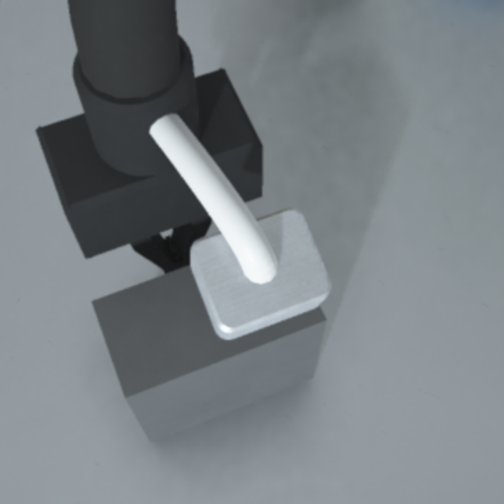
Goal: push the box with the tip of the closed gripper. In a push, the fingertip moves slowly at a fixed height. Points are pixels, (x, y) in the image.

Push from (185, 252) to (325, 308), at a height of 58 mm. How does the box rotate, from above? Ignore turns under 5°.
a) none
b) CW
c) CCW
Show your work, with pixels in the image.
In the image, it goes mostly right.
The center of mass is at (213, 343). Projected to the push's height, it's at (212, 336).
The push's line passes above the center of mass.
Pushing right, above the center of mass, turns it clockwise.
Answer: b
